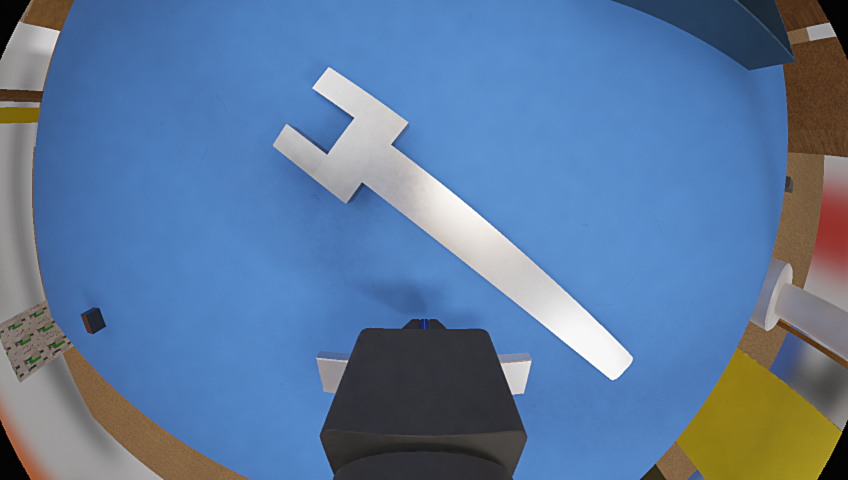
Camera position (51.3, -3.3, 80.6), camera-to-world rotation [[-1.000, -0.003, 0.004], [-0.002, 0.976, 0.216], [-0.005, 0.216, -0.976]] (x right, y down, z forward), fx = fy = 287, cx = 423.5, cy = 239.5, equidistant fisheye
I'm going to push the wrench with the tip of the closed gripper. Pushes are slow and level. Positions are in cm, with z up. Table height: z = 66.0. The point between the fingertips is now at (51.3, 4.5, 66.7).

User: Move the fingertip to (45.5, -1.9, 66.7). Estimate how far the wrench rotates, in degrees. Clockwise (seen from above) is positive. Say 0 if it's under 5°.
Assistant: -23

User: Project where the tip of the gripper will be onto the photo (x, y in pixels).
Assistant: (537, 207)
